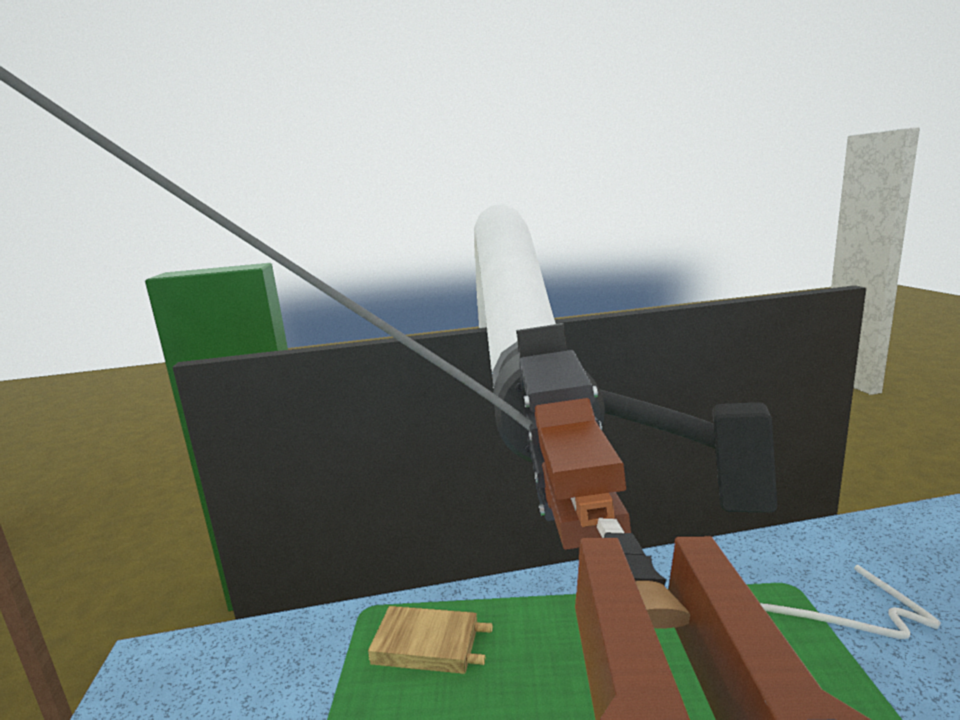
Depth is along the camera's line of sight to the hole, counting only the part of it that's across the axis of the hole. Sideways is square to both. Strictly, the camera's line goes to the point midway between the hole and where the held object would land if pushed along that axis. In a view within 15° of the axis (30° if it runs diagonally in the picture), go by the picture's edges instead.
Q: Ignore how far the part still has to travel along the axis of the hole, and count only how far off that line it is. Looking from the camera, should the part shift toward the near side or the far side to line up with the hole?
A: Far side
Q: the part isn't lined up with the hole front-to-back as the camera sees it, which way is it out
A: forward, toward the camera
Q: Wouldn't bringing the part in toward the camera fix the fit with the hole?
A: No
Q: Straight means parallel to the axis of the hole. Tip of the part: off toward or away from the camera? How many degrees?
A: Toward, 9°
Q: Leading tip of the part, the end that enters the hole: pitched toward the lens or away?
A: Toward the lens
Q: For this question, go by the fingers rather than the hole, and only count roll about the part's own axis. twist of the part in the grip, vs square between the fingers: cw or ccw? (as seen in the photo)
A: cw
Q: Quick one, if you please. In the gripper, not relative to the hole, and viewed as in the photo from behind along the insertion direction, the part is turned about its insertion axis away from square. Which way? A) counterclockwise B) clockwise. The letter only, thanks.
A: B
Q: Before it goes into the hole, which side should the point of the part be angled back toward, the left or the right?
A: It should be angled back toward the right.
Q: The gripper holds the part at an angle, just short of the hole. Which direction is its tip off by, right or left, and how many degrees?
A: Left, 3 degrees
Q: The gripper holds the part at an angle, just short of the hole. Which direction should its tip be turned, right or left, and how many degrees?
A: Right, 3 degrees
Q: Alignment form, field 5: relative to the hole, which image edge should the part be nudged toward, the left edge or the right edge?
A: Left edge
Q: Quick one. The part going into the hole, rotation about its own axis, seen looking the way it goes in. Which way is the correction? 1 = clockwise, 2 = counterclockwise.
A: 2
